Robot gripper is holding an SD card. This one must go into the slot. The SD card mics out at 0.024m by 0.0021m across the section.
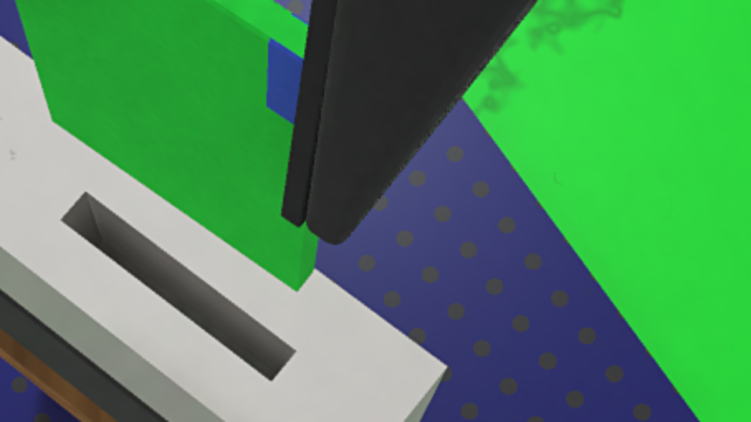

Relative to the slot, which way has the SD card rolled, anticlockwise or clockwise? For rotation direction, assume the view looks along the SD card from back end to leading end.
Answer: anticlockwise
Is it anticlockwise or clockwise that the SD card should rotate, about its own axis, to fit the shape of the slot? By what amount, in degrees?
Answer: clockwise, 2°
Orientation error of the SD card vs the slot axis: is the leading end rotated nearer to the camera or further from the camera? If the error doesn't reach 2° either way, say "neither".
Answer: neither
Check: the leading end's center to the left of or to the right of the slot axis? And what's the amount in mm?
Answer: right, 1.7 mm
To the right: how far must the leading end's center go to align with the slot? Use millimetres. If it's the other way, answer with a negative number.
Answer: -1.7
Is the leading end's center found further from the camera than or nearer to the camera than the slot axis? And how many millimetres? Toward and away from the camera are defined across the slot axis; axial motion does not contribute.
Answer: nearer, 0.4 mm
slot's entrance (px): [176, 284]
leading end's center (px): [180, 196]
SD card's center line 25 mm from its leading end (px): [159, 14]
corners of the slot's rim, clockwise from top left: [85, 190], [296, 351], [271, 382], [59, 220]
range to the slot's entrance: 11.9 cm
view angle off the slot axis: 20°
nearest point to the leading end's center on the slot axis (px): [158, 195]
